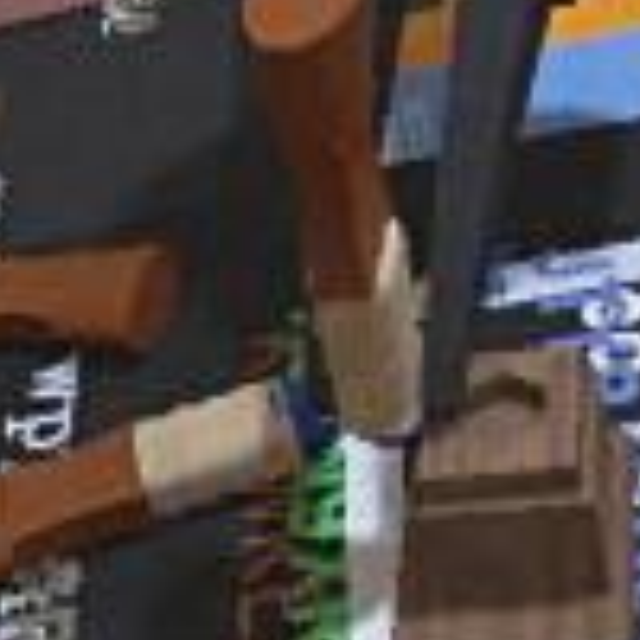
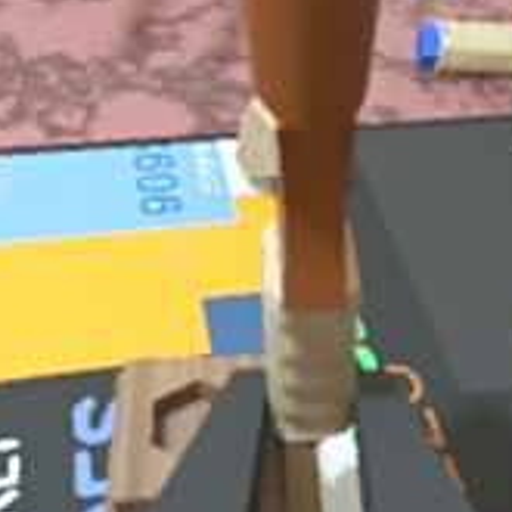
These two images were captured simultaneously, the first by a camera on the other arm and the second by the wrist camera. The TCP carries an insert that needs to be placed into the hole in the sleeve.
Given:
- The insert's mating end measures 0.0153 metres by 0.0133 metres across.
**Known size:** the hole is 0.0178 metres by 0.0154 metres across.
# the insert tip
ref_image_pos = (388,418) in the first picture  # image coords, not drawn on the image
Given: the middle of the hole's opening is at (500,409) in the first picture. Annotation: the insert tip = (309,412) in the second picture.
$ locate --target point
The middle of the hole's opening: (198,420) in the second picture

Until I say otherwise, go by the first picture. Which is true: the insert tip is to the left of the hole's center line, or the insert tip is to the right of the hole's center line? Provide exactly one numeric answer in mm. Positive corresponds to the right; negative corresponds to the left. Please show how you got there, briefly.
Tip at (388,418), hole at (500,409)
Gap along the axis ≈ 0.7 mm
Pushed straight in, it lands at (389,421)
Its miss has a component of 110.0 px to the left
Scale that way ≈ 5.95 px/mm
Offset = 110.0 / 5.95 = 18.5 mm
Answer: -18.5

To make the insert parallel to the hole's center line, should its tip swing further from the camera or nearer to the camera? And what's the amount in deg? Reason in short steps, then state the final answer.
If it were straight, the insert would be seen about 47° from end-on
It's seen about 45° from end-on
Its rear end leans 47 - 45 = 2° nearer to the camera, so its tip points further from the camera
Answer: 2° nearer

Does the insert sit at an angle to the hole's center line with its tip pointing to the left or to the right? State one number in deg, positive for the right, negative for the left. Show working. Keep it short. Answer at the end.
Tip at (388,418)
50 mm back along its center line: (341,186)
If it were straight, that would be at (316,183)
The difference has a component of 23.4 px to the right
At about 6.71 px/mm, that's 23.4 / 6.71 = 3.5 mm
Its rear end leans asin(3.5 / 50) = 4° that way, so its tip points to the left
Answer: -4
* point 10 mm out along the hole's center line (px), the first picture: (489,365)
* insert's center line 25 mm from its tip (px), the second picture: (309,312)
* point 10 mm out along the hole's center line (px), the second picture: (197,384)
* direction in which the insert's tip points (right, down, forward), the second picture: [0.00, 0.72, 0.70]
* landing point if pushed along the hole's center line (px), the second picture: (309,415)
